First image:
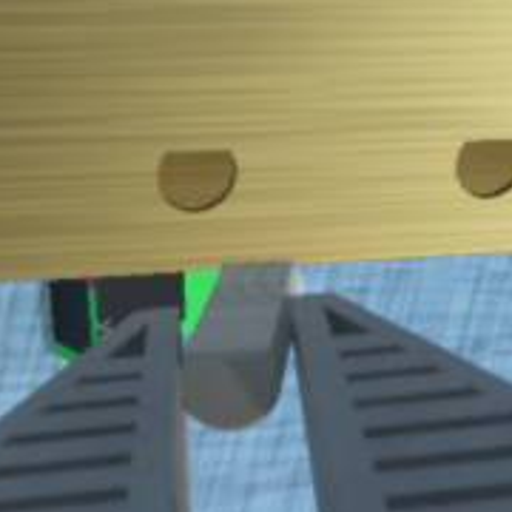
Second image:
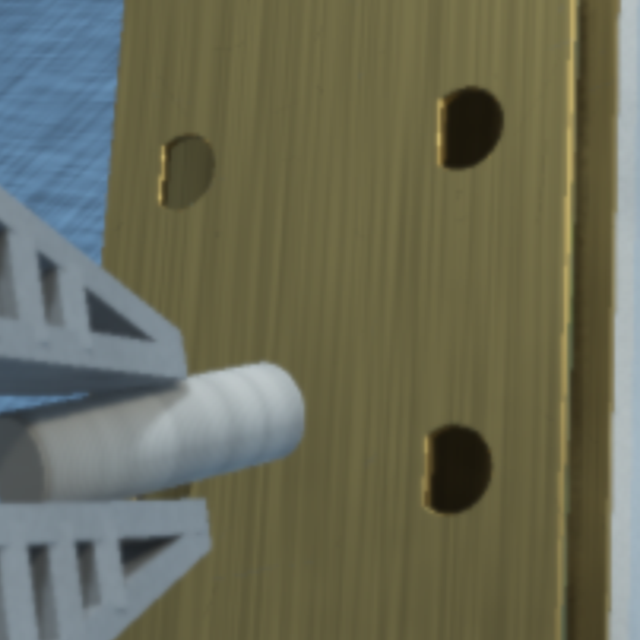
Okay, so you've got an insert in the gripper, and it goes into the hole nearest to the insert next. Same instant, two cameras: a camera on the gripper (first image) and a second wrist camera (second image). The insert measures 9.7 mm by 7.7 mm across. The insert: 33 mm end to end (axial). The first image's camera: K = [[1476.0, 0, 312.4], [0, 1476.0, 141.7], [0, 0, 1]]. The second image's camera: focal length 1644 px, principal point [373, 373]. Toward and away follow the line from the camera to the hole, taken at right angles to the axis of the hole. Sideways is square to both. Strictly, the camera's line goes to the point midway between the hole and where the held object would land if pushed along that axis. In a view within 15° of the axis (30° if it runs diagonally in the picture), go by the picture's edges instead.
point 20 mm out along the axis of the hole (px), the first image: [229, 230]
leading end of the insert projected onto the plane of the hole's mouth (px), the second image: [442, 473]
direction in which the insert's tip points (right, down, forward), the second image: [0.61, -0.13, 0.78]
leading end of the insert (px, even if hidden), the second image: [270, 410]

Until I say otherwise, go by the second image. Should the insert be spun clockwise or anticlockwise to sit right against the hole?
clockwise

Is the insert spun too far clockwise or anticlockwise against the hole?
anticlockwise
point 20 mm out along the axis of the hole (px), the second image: [367, 438]
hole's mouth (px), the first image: [197, 174]
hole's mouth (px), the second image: [450, 469]
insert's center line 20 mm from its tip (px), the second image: [125, 443]
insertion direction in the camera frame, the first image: [-0.27, -0.33, 0.91]
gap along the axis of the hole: 38.1 mm
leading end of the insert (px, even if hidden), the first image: [260, 284]
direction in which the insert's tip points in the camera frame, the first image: [0.05, -0.17, 0.98]
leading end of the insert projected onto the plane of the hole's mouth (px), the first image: [193, 168]

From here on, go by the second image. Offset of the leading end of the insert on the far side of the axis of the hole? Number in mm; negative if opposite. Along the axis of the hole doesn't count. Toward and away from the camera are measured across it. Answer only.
0.7

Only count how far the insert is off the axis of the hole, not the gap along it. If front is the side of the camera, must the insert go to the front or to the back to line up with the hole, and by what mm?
To the front, 0.7 mm.

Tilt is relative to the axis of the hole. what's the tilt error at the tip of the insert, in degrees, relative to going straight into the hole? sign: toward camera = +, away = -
+2°
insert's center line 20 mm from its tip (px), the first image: [242, 337]

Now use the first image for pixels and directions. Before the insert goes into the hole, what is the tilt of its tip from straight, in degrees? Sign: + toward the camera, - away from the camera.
-18°
